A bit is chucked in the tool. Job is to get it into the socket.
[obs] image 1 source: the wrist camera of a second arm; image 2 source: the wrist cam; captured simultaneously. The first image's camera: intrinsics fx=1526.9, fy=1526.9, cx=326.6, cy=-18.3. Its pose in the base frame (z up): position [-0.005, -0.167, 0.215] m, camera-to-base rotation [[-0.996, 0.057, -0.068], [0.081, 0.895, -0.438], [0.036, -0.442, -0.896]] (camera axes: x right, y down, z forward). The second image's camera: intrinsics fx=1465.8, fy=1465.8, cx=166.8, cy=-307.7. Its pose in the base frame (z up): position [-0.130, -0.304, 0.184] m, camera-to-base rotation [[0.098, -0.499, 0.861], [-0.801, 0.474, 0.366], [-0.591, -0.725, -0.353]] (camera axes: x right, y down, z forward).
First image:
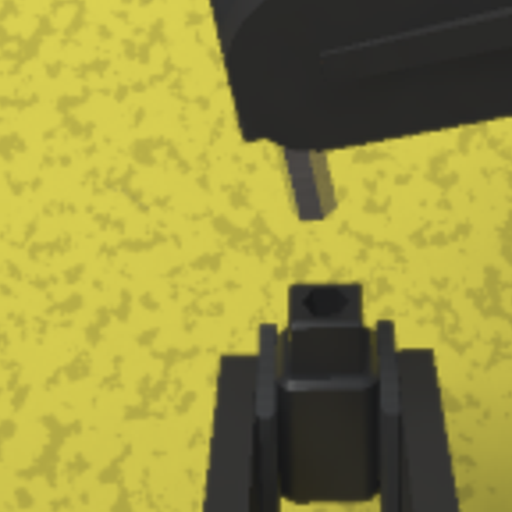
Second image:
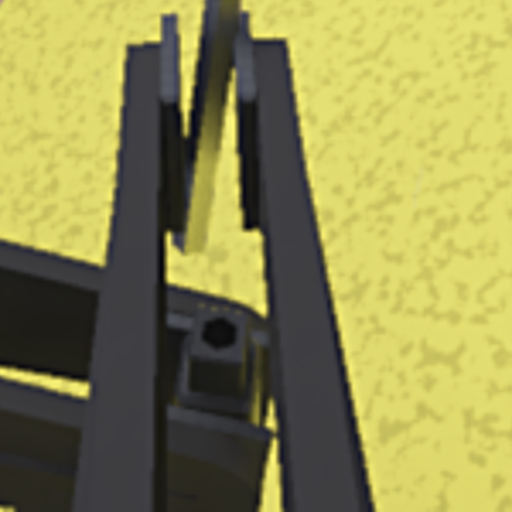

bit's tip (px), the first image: [315, 211]
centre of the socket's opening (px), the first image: [325, 301]
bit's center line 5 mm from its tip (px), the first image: [304, 166]
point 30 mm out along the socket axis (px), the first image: [319, 49]
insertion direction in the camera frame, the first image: [0.02, 0.88, 0.47]
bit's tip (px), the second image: [188, 244]
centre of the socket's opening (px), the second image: [219, 333]
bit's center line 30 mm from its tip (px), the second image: [219, 30]
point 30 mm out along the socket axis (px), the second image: [222, 161]
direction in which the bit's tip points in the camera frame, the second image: [-0.11, 0.93, 0.35]
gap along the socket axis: 14.4 mm
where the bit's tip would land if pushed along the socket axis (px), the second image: [188, 323]
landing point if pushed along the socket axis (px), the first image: [318, 328]
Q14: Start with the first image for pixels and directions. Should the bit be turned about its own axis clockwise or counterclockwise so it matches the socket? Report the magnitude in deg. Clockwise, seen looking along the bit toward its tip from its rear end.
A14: counterclockwise, 6.5°
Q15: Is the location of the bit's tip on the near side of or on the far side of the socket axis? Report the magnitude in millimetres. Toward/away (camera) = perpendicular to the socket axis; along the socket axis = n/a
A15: near side, 4.0 mm
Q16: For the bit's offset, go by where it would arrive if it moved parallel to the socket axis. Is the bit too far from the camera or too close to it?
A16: Too close to the camera, by 4.0 mm.
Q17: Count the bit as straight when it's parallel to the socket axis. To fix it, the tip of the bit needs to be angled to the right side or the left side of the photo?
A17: It needs to be angled to the left side.
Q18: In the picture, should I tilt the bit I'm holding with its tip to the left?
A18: Yes
